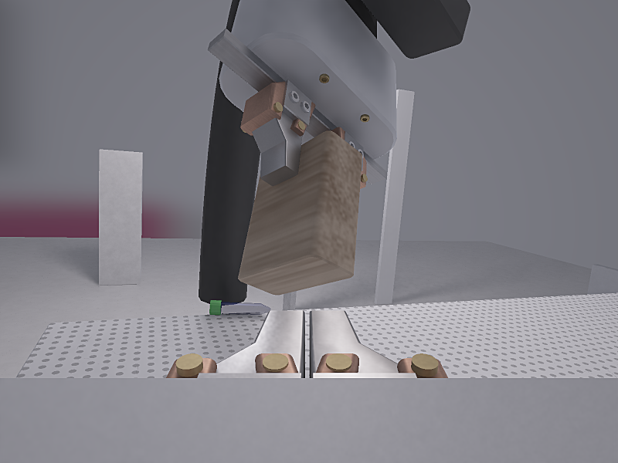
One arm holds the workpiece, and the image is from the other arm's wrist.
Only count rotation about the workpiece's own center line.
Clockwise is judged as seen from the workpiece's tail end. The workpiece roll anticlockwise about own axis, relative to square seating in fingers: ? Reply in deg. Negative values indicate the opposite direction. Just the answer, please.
-4
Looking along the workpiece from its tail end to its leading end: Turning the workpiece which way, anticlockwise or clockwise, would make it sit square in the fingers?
Anticlockwise
